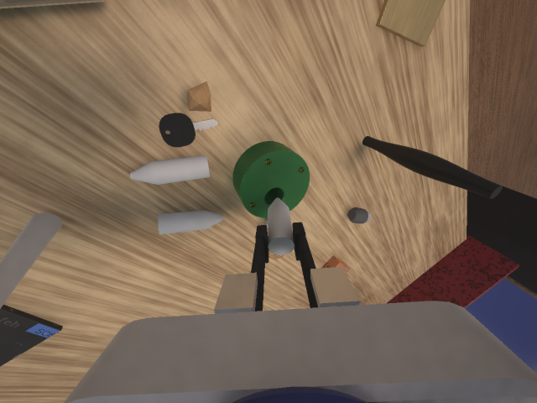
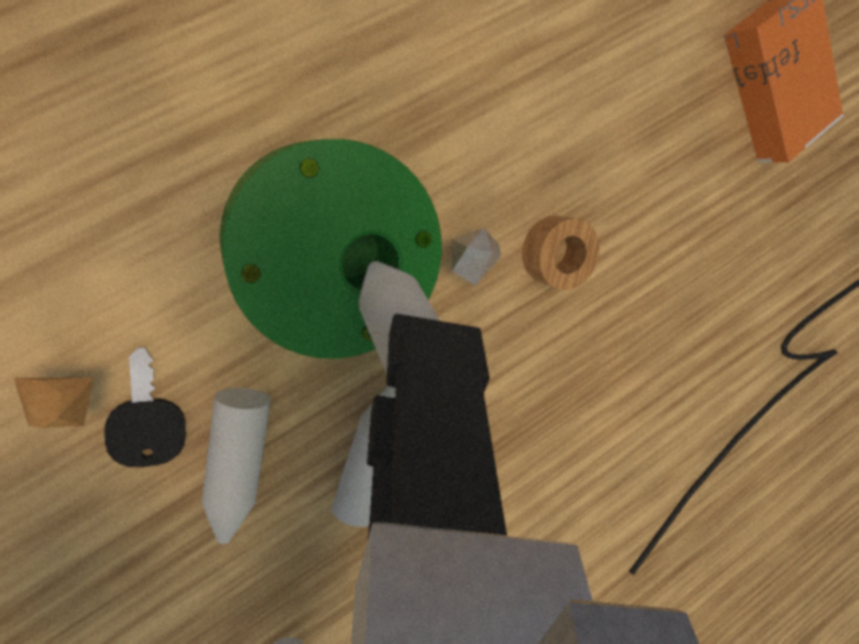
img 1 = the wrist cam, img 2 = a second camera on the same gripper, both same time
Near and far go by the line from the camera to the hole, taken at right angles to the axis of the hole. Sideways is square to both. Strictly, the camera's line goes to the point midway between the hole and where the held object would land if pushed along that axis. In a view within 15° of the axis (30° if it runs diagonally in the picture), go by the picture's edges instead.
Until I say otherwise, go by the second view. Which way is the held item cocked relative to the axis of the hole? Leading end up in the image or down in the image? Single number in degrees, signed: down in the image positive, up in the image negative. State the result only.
-21
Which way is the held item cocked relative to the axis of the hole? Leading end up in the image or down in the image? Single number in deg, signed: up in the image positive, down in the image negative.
21
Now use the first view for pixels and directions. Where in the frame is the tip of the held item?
(277, 199)
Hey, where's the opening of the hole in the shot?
(275, 197)
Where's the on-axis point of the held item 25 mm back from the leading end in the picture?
(278, 215)
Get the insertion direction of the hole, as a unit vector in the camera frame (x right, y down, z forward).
[-0.37, -0.50, 0.78]
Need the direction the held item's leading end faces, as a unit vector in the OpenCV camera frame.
[-0.01, -0.58, 0.81]
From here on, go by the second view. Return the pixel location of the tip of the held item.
(375, 268)
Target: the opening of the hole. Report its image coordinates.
(372, 264)
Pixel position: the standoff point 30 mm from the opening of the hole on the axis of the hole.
(400, 282)
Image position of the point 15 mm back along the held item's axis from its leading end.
(387, 292)
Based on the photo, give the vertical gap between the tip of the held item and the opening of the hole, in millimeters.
6.5
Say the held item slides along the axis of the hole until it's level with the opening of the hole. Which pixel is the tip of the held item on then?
(369, 264)
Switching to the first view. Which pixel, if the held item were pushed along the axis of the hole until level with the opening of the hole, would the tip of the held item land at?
(275, 196)
